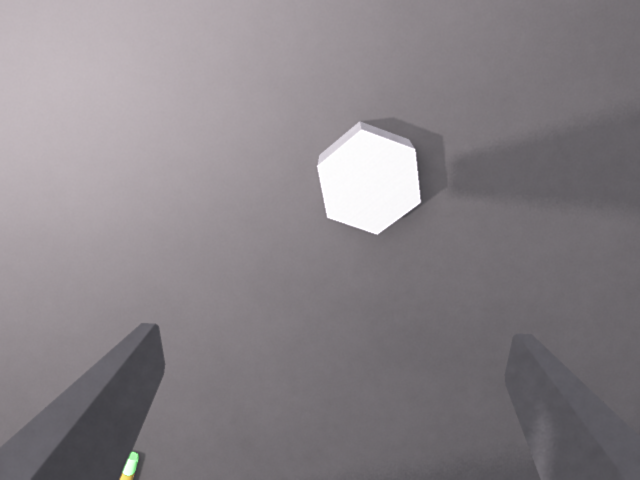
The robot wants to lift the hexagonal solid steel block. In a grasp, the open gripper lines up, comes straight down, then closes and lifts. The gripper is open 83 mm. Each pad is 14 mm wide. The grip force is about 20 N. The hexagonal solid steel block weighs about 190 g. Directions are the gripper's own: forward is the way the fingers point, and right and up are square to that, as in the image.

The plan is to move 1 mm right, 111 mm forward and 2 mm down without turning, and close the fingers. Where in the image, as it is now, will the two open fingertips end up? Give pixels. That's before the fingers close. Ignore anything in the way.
(249, 199) and (431, 202)

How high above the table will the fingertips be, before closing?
4 mm

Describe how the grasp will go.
It's held firmly, and lifts cleanly.

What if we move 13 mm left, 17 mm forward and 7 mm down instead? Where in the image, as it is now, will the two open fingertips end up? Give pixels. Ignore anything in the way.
(140, 326) and (436, 334)

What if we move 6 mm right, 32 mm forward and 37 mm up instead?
(207, 163) and (518, 168)
